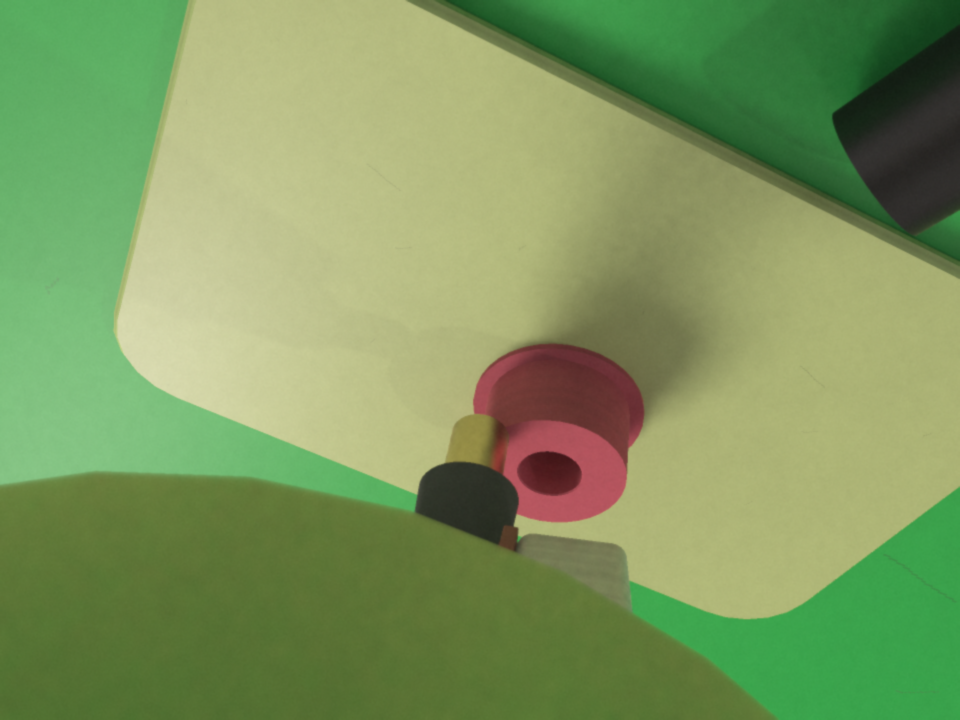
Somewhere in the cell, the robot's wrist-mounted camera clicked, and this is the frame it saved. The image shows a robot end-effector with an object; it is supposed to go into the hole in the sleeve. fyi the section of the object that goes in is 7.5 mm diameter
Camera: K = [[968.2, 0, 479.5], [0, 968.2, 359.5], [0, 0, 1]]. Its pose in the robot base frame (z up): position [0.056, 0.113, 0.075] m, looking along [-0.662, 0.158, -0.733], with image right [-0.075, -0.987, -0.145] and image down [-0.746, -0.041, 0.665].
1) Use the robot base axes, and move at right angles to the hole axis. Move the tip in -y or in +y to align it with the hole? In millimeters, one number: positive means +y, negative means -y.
-8.8

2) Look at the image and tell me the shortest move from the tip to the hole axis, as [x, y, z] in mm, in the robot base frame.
[-7.3, -8.8, 0.0]

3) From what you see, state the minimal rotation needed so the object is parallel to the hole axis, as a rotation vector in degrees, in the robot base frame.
[0, 0, 0]

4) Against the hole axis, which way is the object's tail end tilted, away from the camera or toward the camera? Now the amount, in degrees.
0°

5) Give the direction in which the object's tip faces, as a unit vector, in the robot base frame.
[0.00, 0.00, -1.00]

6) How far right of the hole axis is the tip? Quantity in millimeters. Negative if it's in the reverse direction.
-9.8

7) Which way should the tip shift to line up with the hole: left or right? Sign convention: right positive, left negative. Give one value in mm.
9.8

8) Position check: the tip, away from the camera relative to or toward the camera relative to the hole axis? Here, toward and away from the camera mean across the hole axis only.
toward

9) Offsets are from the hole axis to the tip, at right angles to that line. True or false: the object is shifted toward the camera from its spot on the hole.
True

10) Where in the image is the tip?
(480, 433)

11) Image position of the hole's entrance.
(550, 474)

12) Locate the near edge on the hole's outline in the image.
(554, 452)

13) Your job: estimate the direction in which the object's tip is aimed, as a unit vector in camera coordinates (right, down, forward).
[0.14, -0.66, 0.73]

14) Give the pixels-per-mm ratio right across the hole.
7.5

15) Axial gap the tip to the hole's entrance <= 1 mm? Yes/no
yes

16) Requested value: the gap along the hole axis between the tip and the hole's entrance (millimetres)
0.1 mm

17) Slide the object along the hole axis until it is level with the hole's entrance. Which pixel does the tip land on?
(481, 432)

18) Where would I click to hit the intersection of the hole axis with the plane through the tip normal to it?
(549, 474)
